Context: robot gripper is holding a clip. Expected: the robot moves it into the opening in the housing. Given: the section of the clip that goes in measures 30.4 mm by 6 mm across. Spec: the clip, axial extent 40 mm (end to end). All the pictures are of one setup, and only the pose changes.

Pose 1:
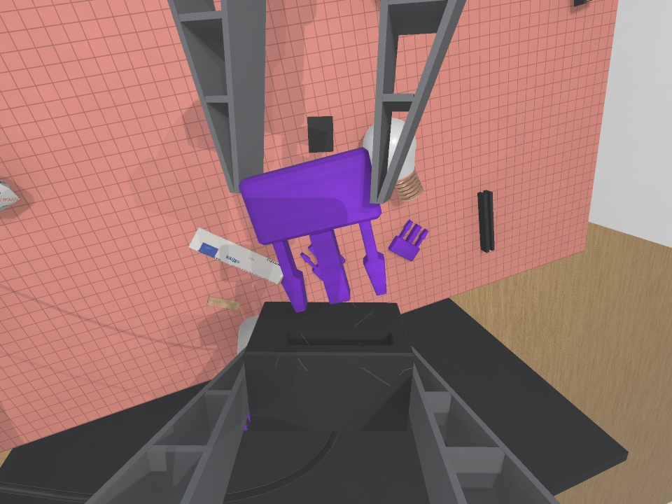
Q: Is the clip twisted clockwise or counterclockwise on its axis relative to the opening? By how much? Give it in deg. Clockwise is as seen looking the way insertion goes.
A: 2° clockwise
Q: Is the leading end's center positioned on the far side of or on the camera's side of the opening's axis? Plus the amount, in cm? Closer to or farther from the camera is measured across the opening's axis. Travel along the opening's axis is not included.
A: 0.34 cm to the far side
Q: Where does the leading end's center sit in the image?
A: (340, 298)
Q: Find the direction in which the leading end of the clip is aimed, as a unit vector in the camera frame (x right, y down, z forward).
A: [0.25, 0.91, 0.33]
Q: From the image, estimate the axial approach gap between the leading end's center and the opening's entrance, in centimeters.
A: 1.14

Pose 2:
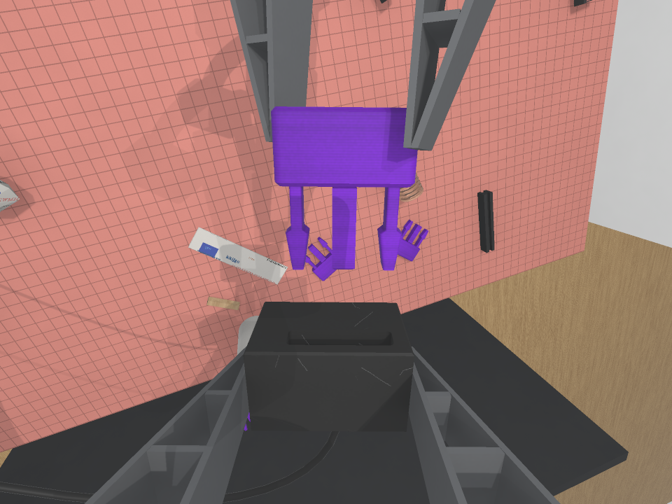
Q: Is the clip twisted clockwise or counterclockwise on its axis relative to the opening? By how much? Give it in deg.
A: 0°
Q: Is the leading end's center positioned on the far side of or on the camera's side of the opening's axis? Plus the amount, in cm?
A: 0.00 cm
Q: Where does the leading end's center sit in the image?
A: (343, 265)
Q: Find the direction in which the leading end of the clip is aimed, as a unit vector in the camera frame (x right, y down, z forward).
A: [-0.01, 0.94, 0.35]
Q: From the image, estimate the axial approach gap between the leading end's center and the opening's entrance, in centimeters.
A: 2.35

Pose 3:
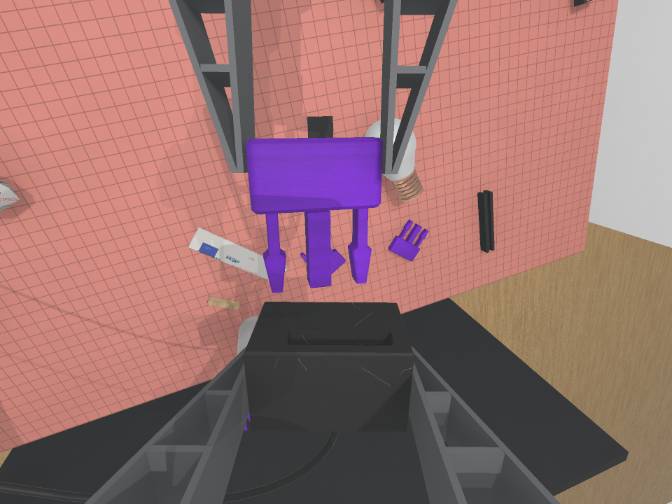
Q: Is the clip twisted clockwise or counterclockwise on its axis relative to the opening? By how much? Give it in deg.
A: 13° counterclockwise
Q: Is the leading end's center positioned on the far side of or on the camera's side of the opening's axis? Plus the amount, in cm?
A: 0.32 cm to the far side
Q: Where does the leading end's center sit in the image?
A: (319, 283)
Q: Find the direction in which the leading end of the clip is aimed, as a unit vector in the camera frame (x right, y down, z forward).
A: [0.01, 0.94, 0.33]
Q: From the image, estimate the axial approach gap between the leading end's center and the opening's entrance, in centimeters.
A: 1.64

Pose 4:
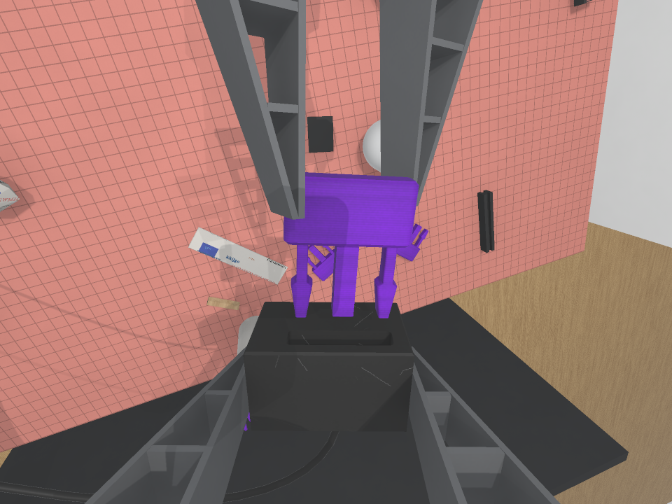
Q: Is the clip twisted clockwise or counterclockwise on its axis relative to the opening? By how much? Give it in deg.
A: 5° counterclockwise
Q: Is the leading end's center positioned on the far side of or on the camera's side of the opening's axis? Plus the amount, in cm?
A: 0.24 cm to the far side
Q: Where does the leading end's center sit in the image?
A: (341, 312)
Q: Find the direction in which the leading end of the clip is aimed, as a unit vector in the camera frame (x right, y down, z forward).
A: [-0.06, 0.93, 0.35]
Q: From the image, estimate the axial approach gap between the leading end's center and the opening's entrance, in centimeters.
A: 0.72

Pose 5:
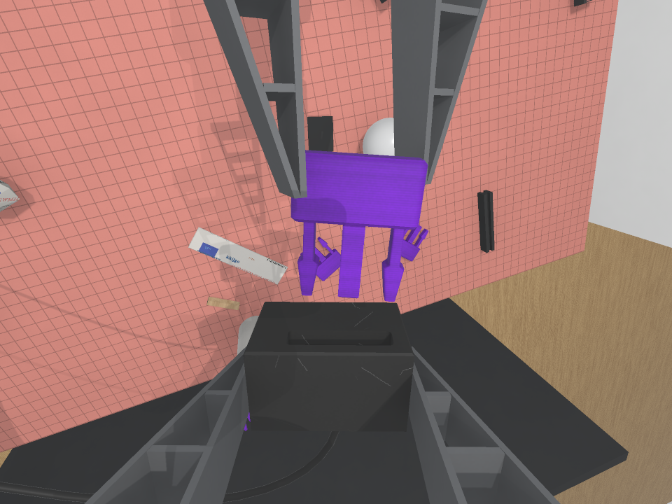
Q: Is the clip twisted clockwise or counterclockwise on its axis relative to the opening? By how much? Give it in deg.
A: 2° clockwise
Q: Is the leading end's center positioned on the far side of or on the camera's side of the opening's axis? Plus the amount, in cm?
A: 0.45 cm to the far side
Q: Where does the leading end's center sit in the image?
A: (348, 293)
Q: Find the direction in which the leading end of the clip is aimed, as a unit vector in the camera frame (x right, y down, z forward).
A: [-0.06, 0.93, 0.36]
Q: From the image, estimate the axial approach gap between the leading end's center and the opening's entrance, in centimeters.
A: 1.25

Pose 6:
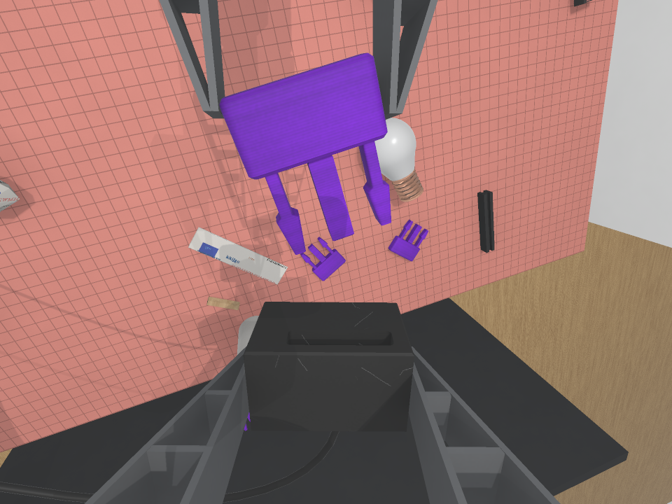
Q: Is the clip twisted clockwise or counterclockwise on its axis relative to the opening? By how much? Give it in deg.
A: 10° counterclockwise
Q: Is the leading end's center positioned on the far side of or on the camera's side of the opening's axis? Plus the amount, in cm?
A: 0.26 cm to the far side
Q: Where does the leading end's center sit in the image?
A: (341, 234)
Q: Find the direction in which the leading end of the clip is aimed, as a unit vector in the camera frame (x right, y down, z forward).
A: [0.26, 0.83, 0.50]
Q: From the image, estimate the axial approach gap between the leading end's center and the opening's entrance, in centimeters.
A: 3.18

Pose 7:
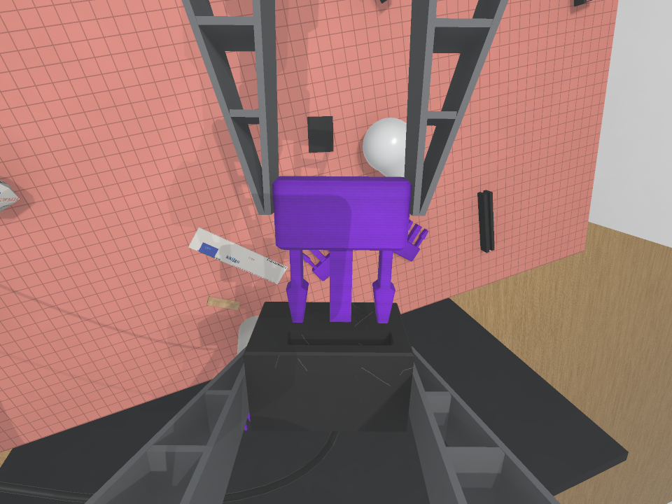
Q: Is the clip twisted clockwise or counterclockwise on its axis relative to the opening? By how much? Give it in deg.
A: 0°
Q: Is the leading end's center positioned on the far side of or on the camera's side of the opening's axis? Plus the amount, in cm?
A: 0.00 cm
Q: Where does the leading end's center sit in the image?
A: (340, 317)
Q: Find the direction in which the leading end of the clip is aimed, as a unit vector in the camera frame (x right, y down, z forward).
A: [-0.01, 0.94, 0.35]
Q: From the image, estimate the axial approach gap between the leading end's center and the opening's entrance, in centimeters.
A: 0.70
